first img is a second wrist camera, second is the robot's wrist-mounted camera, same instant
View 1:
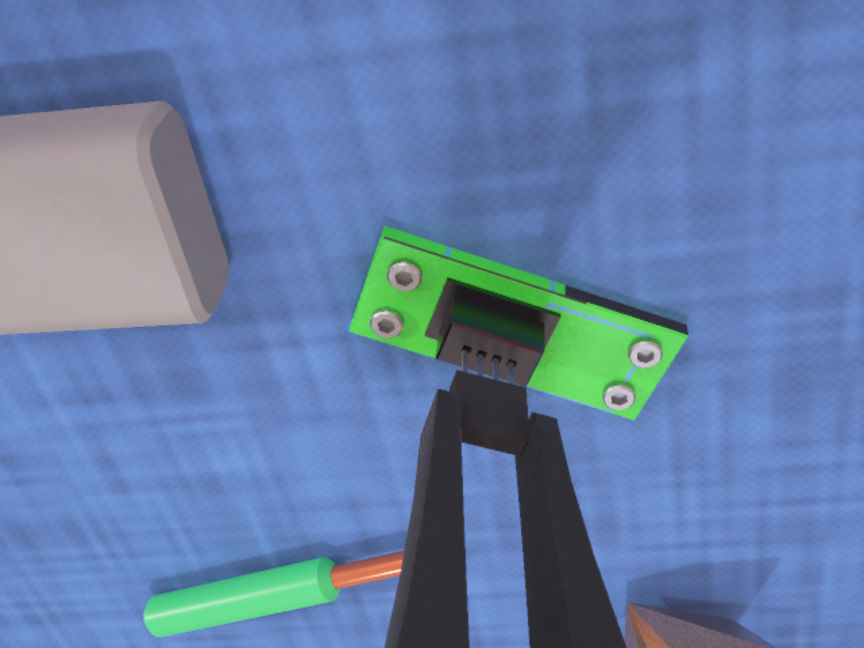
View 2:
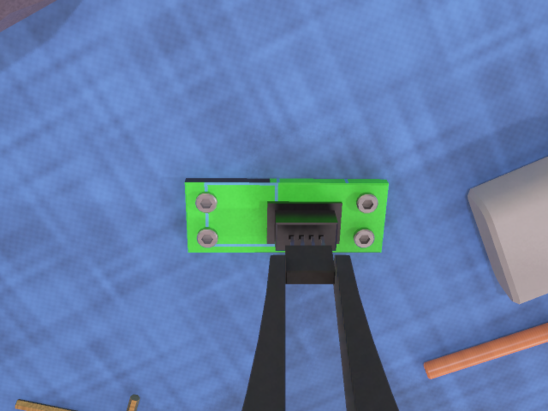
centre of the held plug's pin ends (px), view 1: (487, 358)
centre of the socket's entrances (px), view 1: (489, 356)
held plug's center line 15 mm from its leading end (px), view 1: (488, 422)
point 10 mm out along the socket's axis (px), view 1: (486, 398)
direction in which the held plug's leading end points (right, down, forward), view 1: [0.03, -0.60, 0.80]
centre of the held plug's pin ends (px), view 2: (307, 237)
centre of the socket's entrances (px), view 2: (306, 237)
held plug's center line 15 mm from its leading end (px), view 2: (309, 269)
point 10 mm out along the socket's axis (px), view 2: (309, 256)
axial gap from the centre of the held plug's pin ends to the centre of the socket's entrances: 0 mm
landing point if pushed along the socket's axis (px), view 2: (307, 237)
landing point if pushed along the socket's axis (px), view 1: (488, 356)
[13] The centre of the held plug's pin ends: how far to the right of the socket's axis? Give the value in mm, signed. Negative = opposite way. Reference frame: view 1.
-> 0
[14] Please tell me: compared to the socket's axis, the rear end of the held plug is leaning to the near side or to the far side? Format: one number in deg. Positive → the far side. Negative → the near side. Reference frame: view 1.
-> -1
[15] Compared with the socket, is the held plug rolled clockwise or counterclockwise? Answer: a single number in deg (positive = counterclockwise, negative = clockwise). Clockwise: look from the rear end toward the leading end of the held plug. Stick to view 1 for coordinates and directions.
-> 2
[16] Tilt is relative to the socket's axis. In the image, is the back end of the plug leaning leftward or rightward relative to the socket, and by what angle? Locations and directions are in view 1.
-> Rightward, 3°
